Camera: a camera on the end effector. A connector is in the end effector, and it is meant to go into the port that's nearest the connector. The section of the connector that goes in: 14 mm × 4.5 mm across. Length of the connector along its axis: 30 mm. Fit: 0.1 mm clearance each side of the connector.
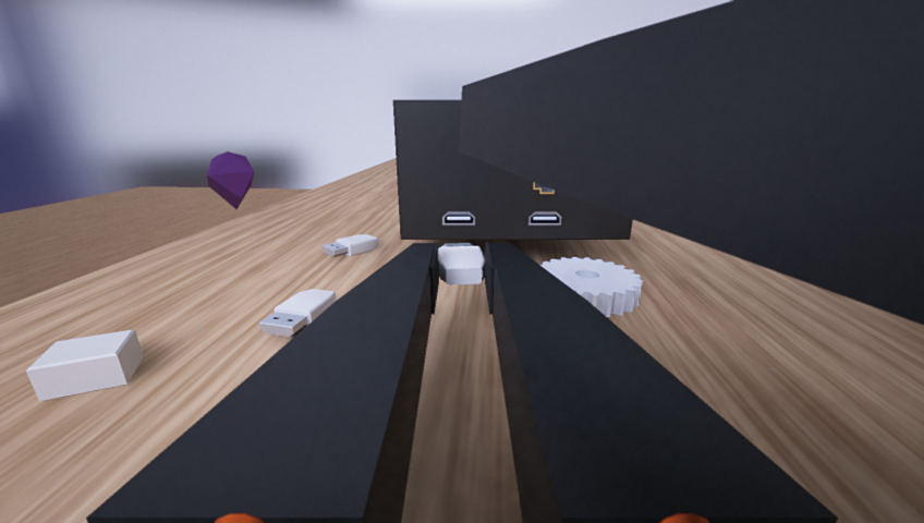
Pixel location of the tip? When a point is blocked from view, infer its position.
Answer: (457, 248)

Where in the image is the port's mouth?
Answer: (458, 218)

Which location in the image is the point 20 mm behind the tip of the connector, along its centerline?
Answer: (461, 265)

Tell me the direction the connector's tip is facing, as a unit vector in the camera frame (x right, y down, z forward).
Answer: [-0.08, -0.34, 0.94]

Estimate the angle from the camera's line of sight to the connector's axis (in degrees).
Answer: 18.4

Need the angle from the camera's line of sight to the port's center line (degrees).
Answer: 13.7

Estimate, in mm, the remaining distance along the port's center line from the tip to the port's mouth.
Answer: Can't tell exactly from nearly end-on: probably 28 to 49 mm. A side view would settle it.

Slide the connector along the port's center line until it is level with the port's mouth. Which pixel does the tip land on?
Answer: (458, 224)

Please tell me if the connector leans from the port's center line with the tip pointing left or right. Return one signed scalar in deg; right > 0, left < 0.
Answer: -4.6

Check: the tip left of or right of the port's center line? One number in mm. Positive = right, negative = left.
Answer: -0.1

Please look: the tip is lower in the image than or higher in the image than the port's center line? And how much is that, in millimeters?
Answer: 2.9 mm lower

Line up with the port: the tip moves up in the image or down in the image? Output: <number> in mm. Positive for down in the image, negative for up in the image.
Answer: -2.9

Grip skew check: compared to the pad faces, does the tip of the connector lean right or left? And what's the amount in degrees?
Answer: 4.6 degrees left
